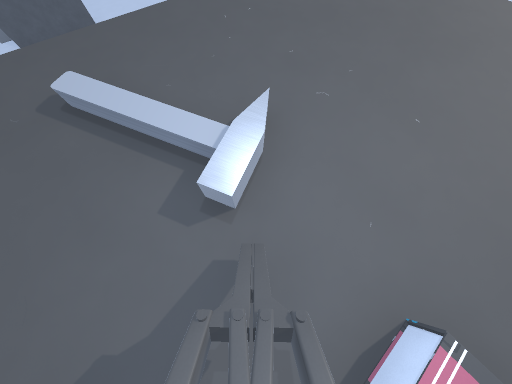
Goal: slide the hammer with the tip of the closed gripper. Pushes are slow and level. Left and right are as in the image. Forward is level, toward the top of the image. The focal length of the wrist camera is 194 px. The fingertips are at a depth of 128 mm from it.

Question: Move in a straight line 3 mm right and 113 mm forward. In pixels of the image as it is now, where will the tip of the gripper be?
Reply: [257, 117]

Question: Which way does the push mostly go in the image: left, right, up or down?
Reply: up

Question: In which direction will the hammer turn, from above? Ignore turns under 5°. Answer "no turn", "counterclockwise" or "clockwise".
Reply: counterclockwise
